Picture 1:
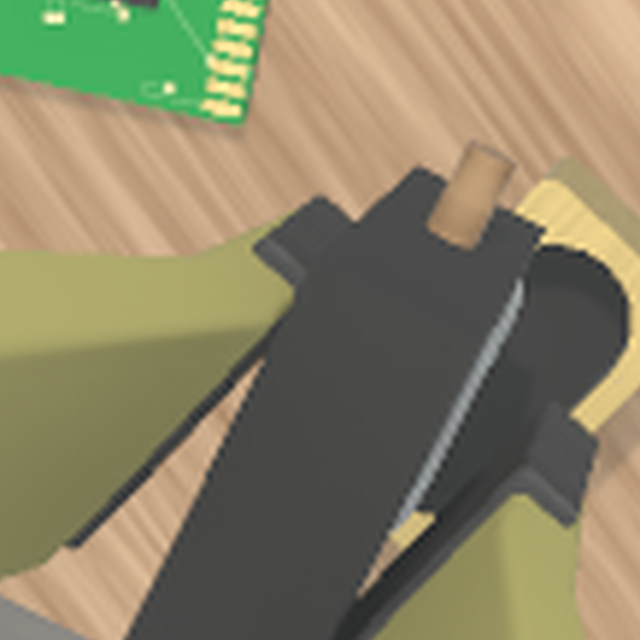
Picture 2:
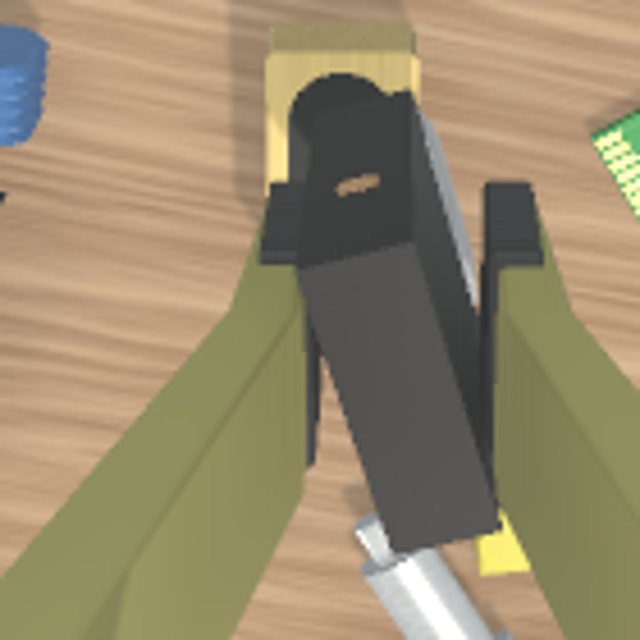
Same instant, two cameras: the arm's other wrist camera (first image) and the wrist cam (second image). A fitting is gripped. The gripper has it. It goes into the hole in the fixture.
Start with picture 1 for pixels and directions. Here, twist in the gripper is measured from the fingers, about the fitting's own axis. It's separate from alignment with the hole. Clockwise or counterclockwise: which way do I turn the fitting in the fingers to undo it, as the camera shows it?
clockwise

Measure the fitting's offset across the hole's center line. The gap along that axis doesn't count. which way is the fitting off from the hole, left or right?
left

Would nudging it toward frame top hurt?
Yes

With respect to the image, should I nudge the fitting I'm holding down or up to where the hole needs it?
down

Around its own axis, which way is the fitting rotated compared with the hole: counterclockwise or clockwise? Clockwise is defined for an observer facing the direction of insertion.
Counterclockwise

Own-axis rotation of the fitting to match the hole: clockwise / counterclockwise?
Clockwise

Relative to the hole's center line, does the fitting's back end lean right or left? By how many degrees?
2° right

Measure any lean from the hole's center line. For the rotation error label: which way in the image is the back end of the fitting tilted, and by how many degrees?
Right, 2°

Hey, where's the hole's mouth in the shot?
(495, 381)

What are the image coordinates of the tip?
(405, 356)

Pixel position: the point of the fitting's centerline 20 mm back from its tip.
(363, 415)

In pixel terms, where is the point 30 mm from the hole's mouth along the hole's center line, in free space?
(436, 473)

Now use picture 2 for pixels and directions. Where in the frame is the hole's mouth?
(342, 181)

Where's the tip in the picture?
(402, 204)

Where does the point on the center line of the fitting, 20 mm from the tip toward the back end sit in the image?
(402, 275)

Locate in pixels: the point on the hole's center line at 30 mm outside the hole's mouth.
(339, 279)

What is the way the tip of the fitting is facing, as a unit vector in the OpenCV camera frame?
[0.02, -0.43, 0.90]

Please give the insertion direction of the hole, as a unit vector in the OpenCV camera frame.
[0.00, -0.41, 0.91]

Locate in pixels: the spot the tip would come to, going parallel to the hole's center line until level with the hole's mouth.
(401, 175)

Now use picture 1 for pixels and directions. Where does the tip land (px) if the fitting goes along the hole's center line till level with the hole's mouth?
(426, 332)
